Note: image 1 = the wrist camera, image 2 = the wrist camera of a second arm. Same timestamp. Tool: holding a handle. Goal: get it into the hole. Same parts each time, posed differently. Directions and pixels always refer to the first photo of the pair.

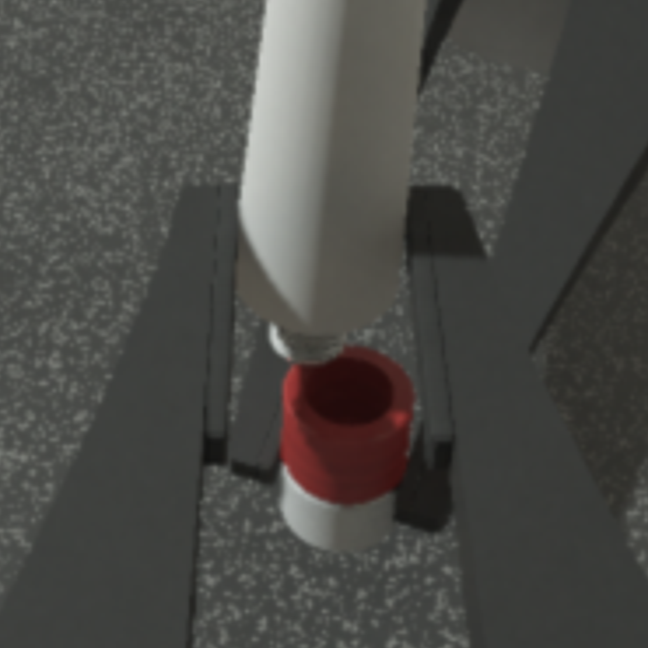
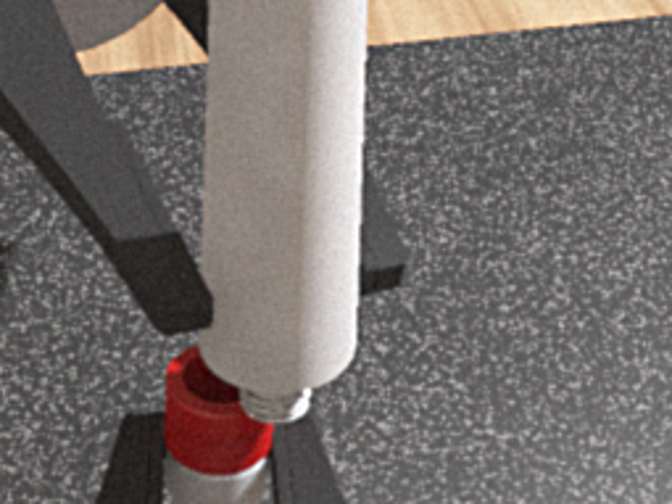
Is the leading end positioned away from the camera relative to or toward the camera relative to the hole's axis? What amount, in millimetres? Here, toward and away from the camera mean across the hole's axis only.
away, 7.8 mm
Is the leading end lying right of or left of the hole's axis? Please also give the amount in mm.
left, 5.6 mm
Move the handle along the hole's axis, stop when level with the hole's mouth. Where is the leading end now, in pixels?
(307, 343)

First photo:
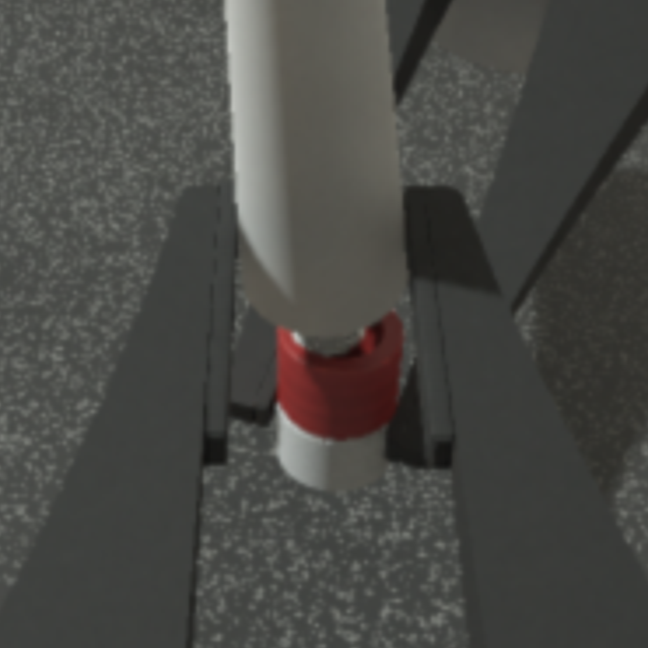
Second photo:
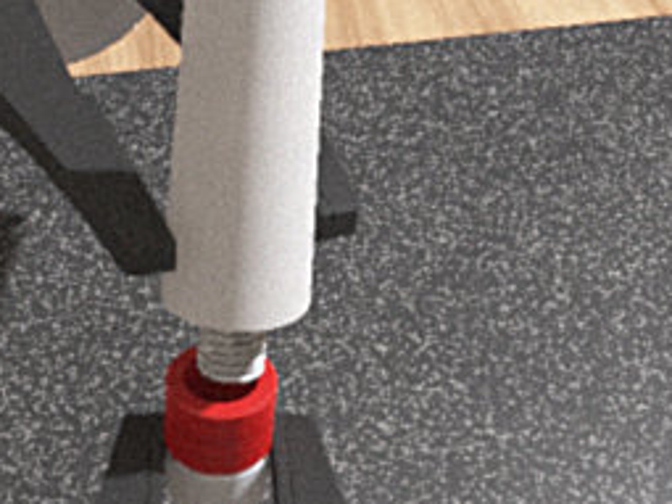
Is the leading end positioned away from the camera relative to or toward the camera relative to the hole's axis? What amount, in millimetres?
toward, 0.8 mm
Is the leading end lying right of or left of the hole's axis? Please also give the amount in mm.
left, 1.7 mm
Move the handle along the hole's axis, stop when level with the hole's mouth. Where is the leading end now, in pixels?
(328, 331)

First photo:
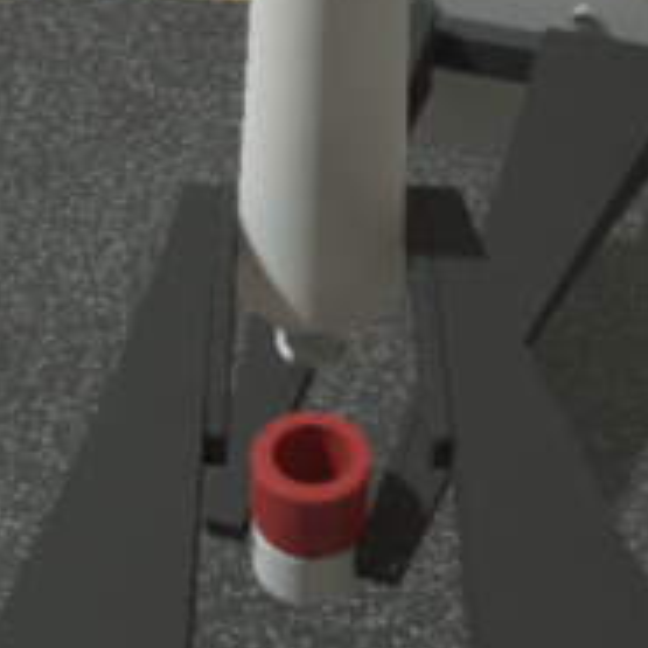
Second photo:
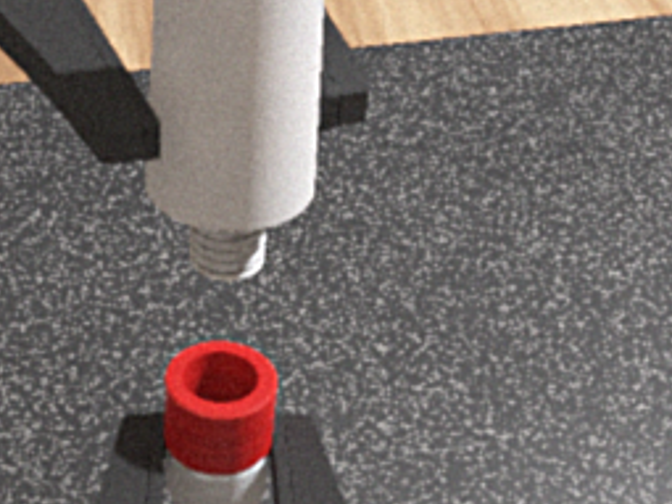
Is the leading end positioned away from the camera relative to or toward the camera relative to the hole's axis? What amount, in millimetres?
0.0 mm
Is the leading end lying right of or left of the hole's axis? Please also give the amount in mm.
0.0 mm
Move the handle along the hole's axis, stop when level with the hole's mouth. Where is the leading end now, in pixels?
(312, 454)
